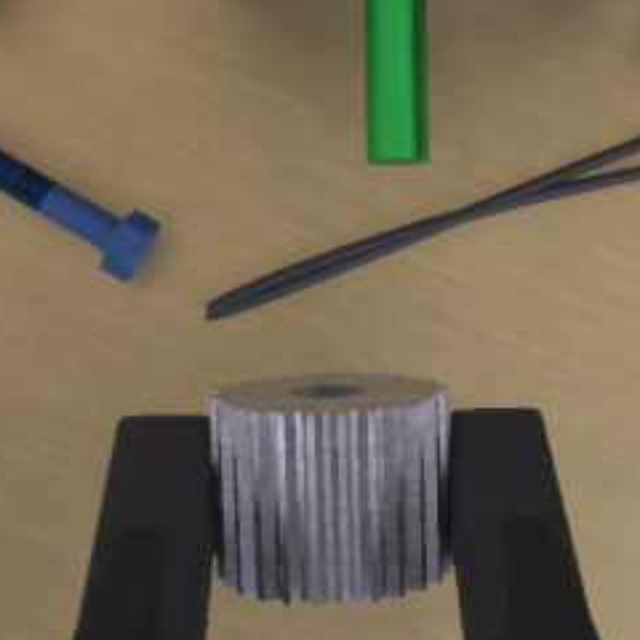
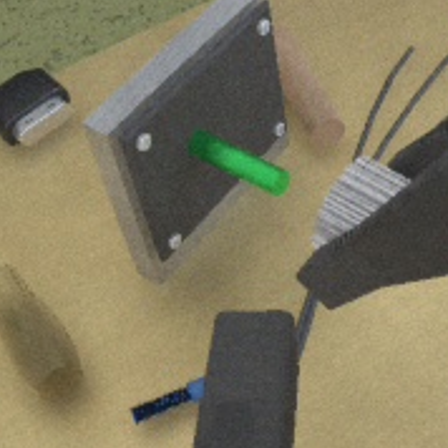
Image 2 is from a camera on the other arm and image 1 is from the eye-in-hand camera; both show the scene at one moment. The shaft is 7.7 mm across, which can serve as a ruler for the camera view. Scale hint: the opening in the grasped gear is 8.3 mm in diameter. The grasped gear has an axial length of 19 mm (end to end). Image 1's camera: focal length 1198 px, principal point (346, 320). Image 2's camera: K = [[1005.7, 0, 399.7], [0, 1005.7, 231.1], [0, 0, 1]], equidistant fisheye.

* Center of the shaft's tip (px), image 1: (398, 161)
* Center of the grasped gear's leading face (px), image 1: (328, 391)
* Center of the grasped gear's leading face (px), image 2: (340, 203)
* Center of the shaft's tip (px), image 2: (281, 183)
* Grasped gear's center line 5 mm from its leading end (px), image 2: (357, 212)
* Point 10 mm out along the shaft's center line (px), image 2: (311, 198)
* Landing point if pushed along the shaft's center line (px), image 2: (253, 160)
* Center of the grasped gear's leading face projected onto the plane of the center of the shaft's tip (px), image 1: (324, 141)
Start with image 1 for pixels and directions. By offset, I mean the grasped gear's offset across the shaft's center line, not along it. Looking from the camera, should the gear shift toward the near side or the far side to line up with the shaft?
Far side
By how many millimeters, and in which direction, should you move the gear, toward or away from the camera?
18 mm away from the camera
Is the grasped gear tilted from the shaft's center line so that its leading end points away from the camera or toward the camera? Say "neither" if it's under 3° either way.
Toward
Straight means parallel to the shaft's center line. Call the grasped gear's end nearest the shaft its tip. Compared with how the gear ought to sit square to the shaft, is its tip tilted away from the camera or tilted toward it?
Toward it
